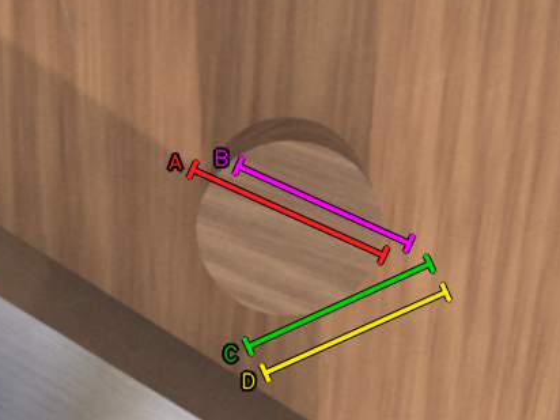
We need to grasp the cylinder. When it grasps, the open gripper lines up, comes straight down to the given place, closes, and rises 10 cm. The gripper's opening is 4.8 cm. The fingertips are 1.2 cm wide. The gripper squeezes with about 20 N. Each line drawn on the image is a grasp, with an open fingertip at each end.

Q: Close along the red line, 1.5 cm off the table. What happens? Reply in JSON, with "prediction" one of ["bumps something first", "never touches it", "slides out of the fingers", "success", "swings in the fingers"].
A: {"prediction": "success"}
